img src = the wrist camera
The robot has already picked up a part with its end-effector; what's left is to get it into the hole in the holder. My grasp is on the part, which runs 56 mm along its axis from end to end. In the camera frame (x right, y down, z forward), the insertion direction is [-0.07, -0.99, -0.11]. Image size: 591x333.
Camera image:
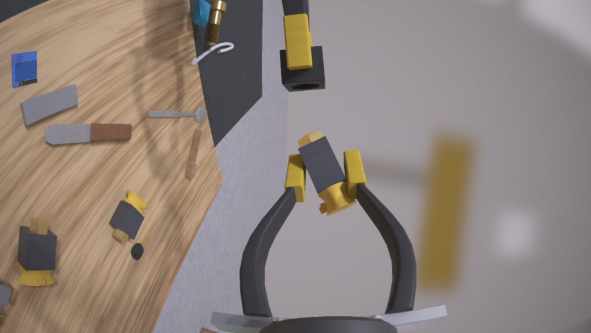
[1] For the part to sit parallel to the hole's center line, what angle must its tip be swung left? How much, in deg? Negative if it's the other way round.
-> -20
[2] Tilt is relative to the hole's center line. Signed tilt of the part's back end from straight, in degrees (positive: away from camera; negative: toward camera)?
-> -23°
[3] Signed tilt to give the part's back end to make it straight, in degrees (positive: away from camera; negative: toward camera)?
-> +23°
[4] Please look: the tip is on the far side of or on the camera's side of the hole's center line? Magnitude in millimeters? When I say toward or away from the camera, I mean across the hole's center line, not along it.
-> Can't tell exactly from this view: probably between 1.0 mm to the camera's side and 14.0 mm to the far side. A closer look or another angle would help.
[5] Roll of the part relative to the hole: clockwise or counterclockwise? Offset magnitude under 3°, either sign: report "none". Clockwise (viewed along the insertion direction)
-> none
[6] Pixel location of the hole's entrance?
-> [305, 86]
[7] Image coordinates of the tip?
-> [309, 138]
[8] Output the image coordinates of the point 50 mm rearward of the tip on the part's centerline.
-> [338, 200]
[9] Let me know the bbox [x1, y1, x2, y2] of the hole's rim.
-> [291, 83, 319, 89]
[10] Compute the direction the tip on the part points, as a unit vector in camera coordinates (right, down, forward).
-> [-0.38, -0.88, 0.28]
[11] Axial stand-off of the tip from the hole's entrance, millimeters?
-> 36.3 mm
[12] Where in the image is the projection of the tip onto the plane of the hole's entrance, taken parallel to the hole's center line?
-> [305, 89]
